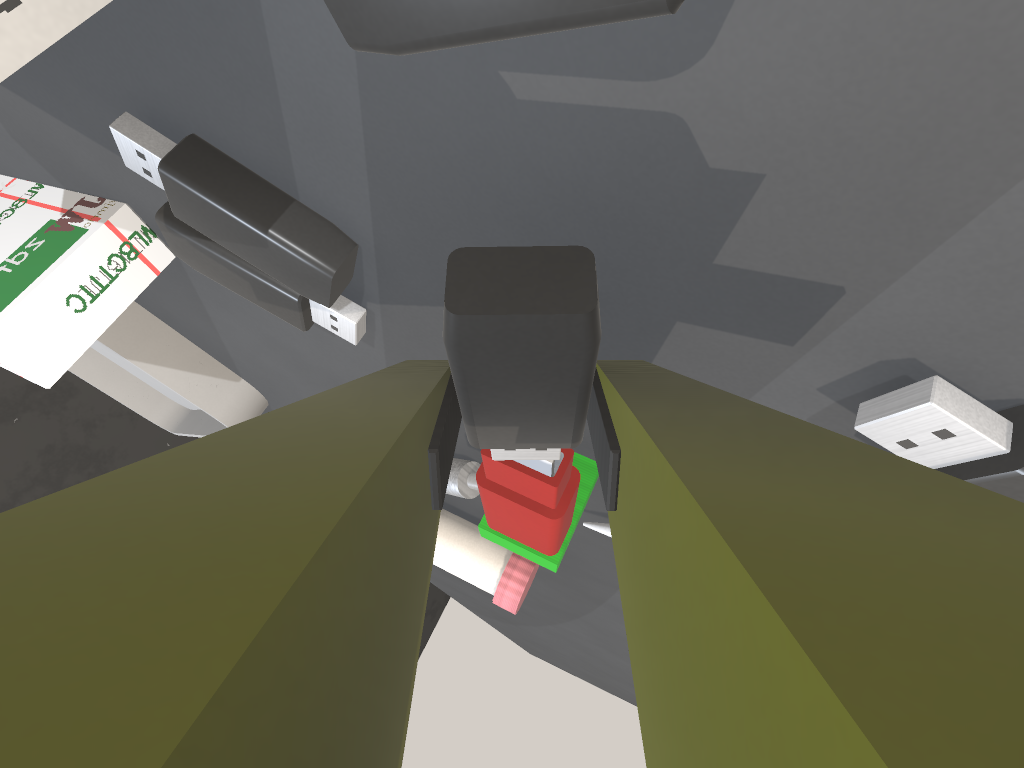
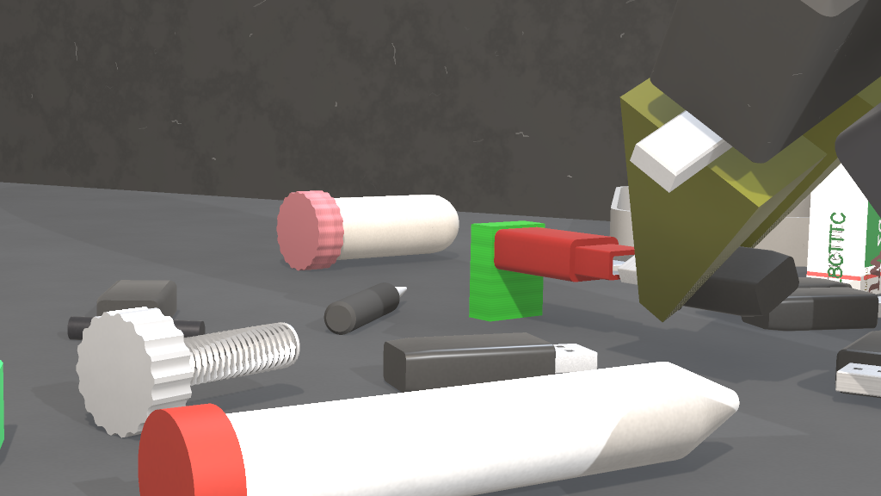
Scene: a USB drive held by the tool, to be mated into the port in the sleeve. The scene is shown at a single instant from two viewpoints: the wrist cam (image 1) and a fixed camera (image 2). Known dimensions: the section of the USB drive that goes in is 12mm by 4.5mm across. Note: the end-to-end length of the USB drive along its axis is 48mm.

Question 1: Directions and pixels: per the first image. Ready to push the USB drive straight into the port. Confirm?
Not yet. Twist the USB drive 26 degrees clockwise, as seen from its rear end. Then guide it straight in.
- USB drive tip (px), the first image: (526, 448)
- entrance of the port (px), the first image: (527, 451)
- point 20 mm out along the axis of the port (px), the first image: (525, 401)
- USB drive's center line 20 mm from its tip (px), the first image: (524, 397)
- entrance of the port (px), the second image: (628, 264)
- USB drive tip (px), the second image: (632, 264)
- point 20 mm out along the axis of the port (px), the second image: (685, 272)
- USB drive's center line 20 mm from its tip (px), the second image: (689, 273)
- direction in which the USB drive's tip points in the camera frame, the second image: [-0.63, -0.10, 0.77]
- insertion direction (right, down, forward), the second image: [-0.63, -0.10, 0.77]
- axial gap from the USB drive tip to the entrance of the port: 1.3 mm
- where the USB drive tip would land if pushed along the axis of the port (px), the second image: (629, 264)
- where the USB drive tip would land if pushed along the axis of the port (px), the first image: (526, 451)

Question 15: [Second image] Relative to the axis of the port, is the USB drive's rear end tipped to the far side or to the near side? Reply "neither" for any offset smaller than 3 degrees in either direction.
neither
